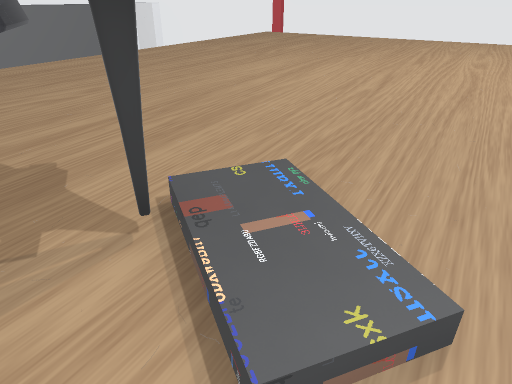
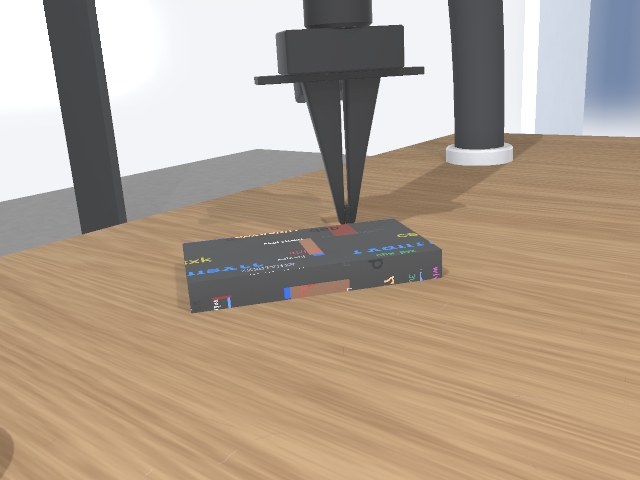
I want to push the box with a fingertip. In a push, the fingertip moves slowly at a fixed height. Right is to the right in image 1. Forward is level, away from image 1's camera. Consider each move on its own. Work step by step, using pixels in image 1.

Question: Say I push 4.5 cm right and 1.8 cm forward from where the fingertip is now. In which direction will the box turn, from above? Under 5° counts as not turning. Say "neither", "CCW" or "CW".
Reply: Center of mass: [275, 240]
Path: [144, 210] to [219, 197]
Looking along the push, its line passes 5.1 cm left of the center of mass.
Pushing on the left turns it clockwise.
Answer: CW

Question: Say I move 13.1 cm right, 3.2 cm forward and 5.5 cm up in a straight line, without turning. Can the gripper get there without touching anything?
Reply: Path of the gripper's tip: [144, 210] to [356, 109]
Height above the table: 1.5 cm to 7.0 cm
Nothing is in the way.
Answer: Yes.

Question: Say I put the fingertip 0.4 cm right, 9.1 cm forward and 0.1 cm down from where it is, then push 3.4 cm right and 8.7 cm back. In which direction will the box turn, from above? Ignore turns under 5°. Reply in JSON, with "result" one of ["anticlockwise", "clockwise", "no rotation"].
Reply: Center of mass: [275, 240]
Path: [178, 155] to [206, 208]
Looking along the push, its line passes 3.0 cm right of the center of mass.
Pushing on the right turns it counterclockwise.
Answer: {"result": "anticlockwise"}

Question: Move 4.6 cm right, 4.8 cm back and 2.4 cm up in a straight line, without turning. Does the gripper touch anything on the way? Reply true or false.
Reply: Path of the gripper's tip: [144, 210] to [206, 220]
Height above the table: 1.5 cm to 3.9 cm
Nothing is in the way.
Answer: false

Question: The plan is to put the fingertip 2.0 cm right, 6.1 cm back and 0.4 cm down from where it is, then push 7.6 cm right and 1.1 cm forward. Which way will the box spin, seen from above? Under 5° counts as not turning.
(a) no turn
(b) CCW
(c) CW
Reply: Center of mass: [275, 240]
Path: [151, 284] to [308, 269]
Looking along the push, its line passes 2.9 cm right of the center of mass.
Pushing on the right turns it counterclockwise.
Answer: b

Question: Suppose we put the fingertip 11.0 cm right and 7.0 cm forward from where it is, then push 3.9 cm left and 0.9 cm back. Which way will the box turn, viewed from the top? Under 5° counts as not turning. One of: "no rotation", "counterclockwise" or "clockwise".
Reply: Center of mass: [275, 240]
Path: [308, 165] to [258, 170]
Looking along the push, its line passes 8.4 cm right of the center of mass.
Pushing on the right turns it counterclockwise.
Answer: counterclockwise
